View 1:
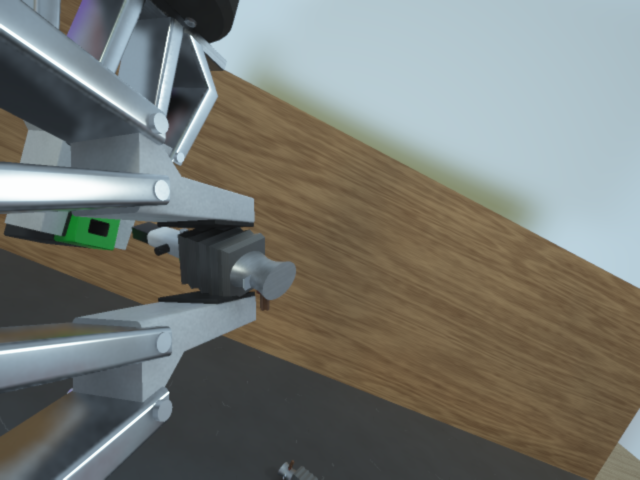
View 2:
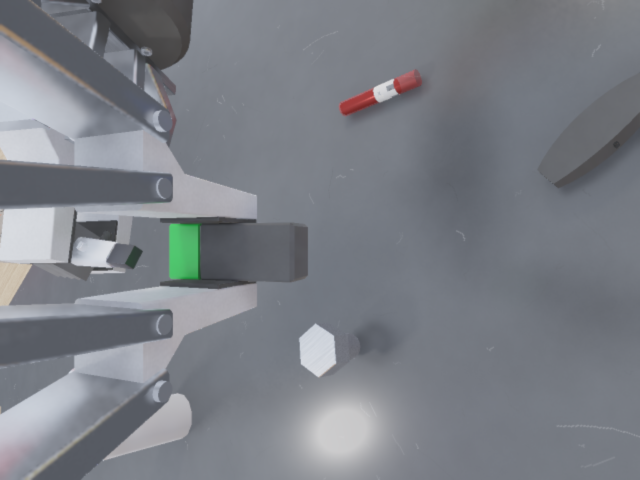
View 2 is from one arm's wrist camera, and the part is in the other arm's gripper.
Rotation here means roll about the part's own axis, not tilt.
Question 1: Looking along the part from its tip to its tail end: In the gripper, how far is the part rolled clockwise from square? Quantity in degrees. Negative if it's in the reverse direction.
18
